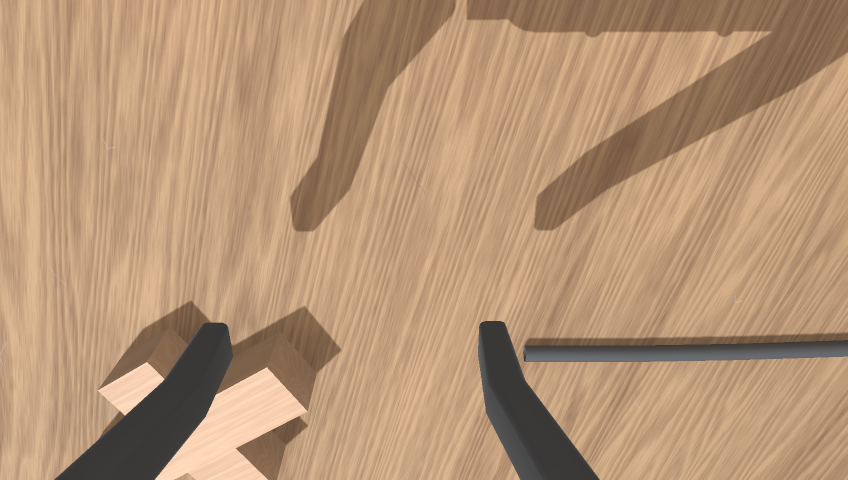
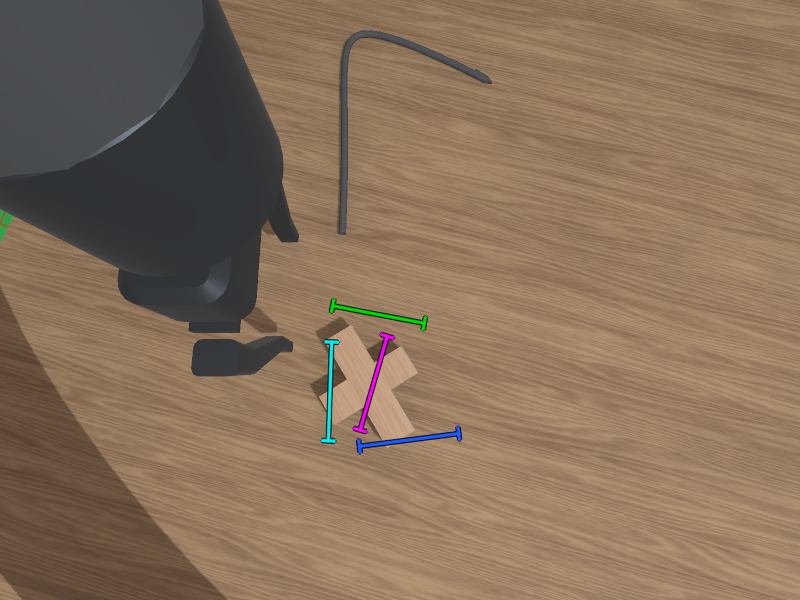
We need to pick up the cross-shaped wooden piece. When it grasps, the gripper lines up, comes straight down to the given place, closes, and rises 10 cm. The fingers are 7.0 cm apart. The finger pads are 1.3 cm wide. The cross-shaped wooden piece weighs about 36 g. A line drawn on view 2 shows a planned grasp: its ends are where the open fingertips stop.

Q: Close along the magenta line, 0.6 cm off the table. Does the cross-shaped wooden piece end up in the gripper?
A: Yes
